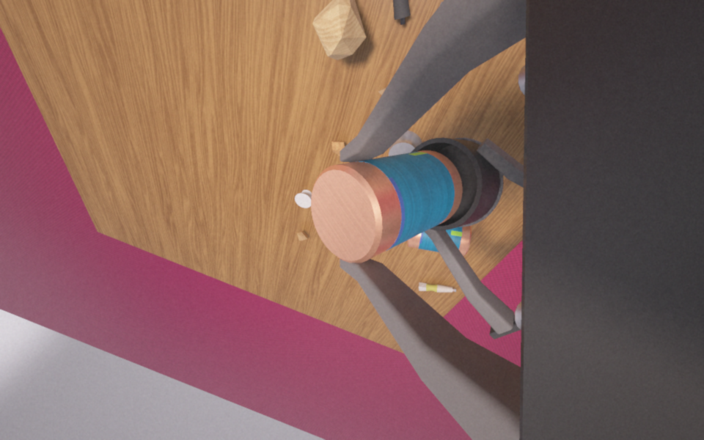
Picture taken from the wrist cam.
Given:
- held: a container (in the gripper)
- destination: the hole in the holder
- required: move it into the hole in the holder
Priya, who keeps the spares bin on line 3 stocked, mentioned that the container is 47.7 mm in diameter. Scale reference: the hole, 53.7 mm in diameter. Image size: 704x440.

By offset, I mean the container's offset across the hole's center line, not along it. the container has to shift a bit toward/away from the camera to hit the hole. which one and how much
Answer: toward, 3 mm
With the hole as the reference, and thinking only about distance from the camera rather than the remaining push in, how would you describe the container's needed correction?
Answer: Closer to the camera
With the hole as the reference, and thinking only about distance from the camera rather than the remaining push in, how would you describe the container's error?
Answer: Further from the camera than the target
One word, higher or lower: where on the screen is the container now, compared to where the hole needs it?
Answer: lower
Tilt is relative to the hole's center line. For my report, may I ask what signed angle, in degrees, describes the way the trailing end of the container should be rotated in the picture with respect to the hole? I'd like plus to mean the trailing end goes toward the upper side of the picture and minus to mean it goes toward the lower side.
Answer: +7°
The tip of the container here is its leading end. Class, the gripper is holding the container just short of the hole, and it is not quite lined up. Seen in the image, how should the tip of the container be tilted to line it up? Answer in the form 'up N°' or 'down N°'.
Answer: down 7°
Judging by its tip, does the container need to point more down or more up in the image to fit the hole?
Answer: down
